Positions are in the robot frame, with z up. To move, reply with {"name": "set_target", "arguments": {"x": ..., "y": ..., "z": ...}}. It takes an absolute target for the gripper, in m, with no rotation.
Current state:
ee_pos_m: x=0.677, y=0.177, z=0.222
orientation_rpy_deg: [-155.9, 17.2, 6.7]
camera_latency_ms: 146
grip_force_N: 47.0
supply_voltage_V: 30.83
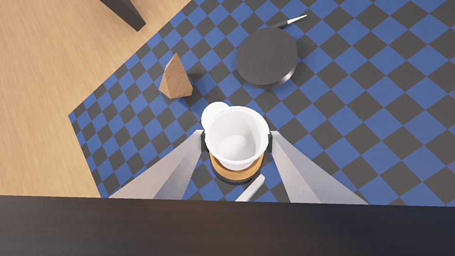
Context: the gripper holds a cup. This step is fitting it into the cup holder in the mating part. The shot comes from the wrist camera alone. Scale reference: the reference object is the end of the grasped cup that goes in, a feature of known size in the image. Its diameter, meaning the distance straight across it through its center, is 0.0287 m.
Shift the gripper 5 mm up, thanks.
{"name": "set_target", "arguments": {"x": 0.677, "y": 0.177, "z": 0.227}}
